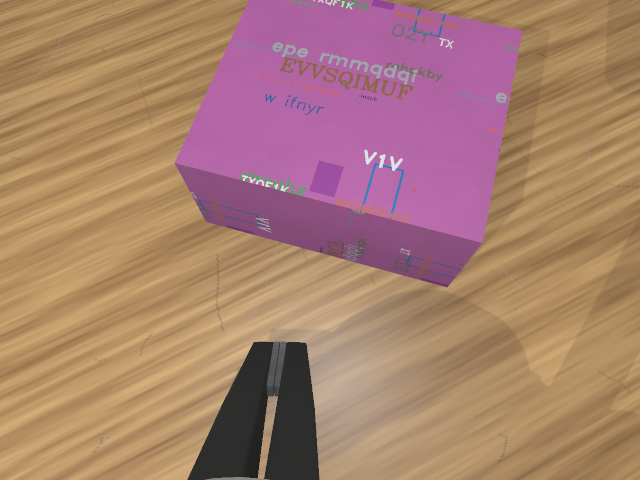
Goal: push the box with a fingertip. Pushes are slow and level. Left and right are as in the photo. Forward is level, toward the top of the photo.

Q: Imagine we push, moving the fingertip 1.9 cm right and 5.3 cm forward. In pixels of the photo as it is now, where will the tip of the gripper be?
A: (332, 208)

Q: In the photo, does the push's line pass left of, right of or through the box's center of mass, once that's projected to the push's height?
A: Through it

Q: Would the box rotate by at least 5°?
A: No
